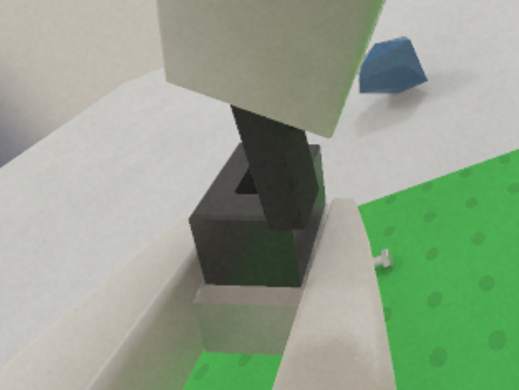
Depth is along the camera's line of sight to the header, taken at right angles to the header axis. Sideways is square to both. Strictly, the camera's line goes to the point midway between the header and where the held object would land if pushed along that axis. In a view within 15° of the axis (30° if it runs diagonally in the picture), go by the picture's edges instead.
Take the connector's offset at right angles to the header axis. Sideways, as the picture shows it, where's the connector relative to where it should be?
Too far right
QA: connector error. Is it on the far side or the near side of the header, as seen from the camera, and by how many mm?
Near side, 9 mm
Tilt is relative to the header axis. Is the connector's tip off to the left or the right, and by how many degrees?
The right, 6°
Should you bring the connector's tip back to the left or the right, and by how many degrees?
The left, 6°
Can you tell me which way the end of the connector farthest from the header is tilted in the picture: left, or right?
Left
